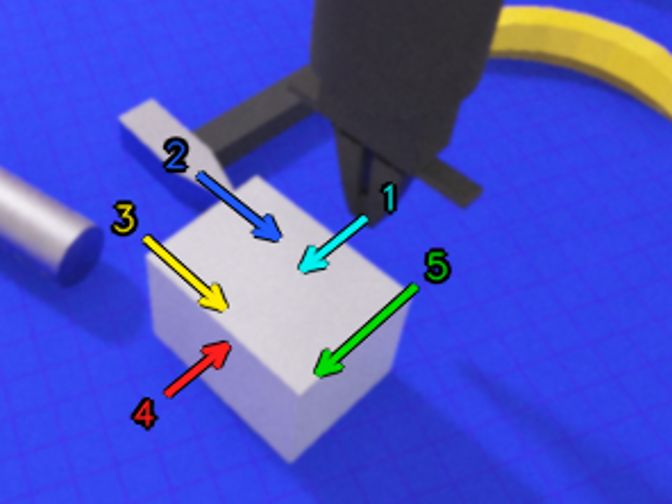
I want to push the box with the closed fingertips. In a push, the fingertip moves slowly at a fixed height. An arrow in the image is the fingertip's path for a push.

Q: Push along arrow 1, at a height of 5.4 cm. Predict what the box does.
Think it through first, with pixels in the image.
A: The push goes from [363, 219] to [303, 267].
In the image, it goes mostly left.
The center of mass is at [272, 315]. Projected to the push's height, it's at [274, 290].
The push's line passes through the center of mass.
Pushing left, through the center of mass, slides it with almost no turn.
Answer: It slides along with almost no turn.
